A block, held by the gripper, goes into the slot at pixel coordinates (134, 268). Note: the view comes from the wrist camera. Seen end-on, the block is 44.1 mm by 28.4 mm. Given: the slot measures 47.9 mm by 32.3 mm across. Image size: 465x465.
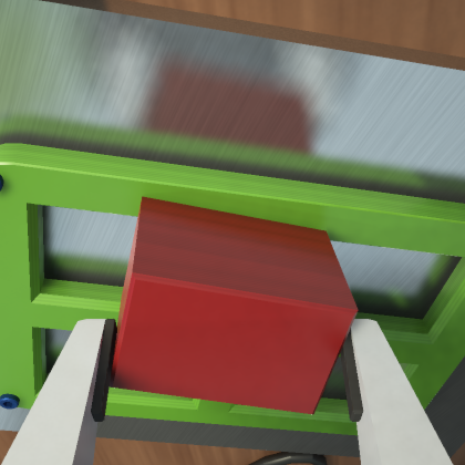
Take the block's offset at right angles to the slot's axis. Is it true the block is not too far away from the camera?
Yes
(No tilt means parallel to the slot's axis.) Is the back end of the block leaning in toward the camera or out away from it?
toward
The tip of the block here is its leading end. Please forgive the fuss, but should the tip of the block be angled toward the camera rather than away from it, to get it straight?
Yes
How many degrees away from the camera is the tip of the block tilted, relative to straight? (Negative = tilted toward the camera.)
14°
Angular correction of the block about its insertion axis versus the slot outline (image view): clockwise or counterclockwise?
counterclockwise
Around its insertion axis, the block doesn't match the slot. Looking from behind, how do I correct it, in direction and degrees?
Counter-clockwise by 4°
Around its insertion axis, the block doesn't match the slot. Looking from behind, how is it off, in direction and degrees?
Clockwise by 4°
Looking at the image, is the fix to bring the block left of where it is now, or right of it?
The fix is to bring it left.
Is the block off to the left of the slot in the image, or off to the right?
It's off to the right.
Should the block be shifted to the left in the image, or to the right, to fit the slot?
It should be shifted to the left.
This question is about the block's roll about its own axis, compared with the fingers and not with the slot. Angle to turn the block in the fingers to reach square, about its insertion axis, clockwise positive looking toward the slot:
-14°
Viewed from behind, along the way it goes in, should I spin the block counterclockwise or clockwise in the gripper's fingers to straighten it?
counterclockwise
